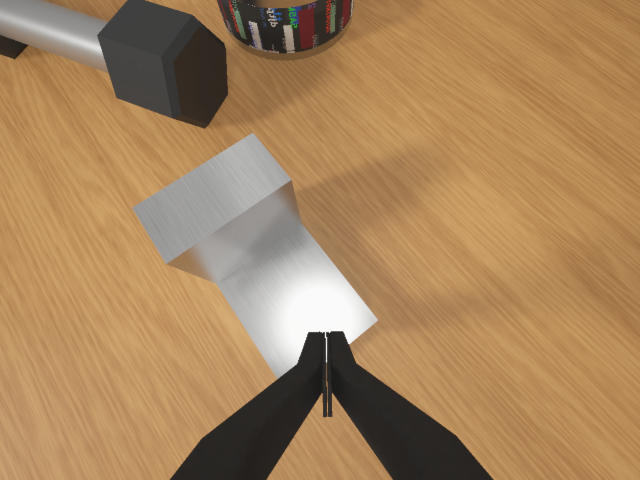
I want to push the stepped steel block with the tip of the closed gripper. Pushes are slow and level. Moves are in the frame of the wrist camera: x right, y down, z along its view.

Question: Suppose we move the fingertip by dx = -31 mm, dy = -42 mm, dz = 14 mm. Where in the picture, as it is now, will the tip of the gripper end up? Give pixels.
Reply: (253, 236)

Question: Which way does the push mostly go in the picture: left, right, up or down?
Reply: up

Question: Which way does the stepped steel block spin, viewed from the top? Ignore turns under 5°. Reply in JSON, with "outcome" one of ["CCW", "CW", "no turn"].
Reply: {"outcome": "no turn"}

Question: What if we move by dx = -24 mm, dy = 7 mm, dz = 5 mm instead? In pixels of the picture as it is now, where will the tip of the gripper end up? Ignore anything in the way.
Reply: (266, 356)

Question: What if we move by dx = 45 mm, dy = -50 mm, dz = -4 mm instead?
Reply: (445, 216)
